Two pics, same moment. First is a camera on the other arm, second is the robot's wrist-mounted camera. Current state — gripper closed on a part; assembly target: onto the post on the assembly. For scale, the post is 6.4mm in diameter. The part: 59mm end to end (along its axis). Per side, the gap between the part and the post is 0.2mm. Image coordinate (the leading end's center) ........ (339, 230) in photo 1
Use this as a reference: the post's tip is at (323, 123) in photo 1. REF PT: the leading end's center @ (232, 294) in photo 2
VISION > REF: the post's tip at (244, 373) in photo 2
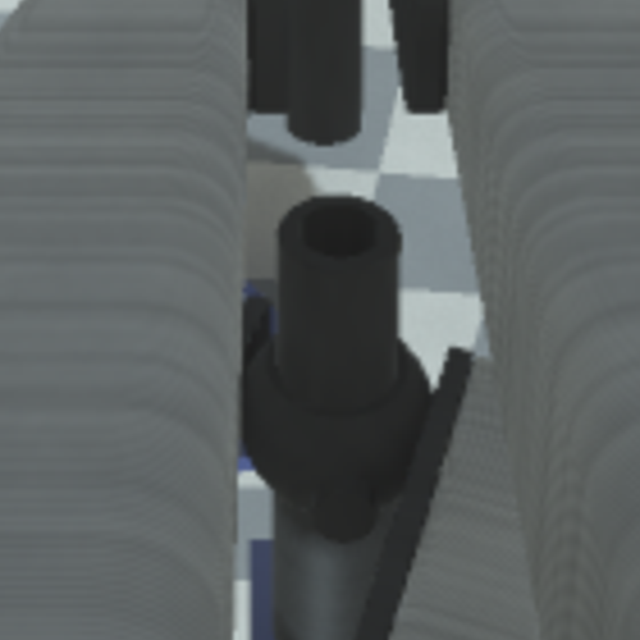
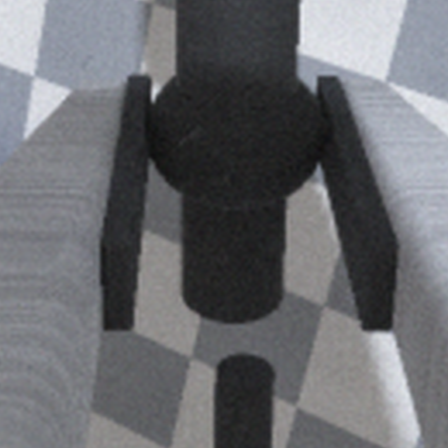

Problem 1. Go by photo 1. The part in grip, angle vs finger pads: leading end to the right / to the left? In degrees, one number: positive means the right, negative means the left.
0.0
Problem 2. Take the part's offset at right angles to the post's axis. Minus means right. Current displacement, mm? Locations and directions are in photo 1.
-1.4 mm
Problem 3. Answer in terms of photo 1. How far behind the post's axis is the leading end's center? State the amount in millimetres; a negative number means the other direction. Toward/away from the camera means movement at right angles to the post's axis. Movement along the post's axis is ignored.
-0.5
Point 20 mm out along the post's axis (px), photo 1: (321, 325)
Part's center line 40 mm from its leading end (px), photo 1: (334, 603)
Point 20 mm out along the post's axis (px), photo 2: (249, 207)
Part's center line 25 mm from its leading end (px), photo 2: (236, 70)
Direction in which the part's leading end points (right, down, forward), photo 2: [-0.01, 0.95, 0.33]
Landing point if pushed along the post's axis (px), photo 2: (230, 373)
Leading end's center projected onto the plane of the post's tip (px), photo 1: (340, 127)
